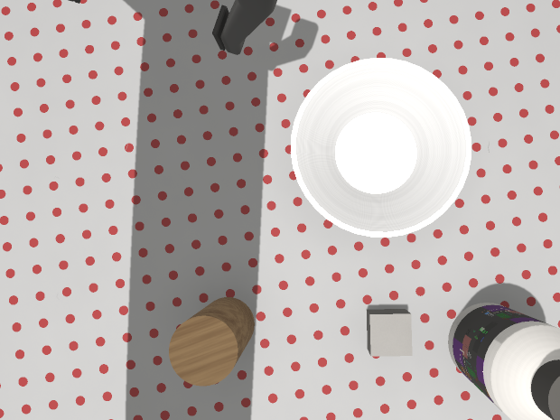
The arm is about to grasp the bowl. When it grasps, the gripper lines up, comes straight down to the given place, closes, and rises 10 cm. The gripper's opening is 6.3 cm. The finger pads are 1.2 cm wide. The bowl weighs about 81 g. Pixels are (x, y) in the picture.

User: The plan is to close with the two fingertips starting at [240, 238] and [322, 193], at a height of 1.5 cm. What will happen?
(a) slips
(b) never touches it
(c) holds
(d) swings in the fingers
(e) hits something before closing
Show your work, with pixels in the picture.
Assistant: Way in: a finger hits the bowl at [327, 199].
Answer: e
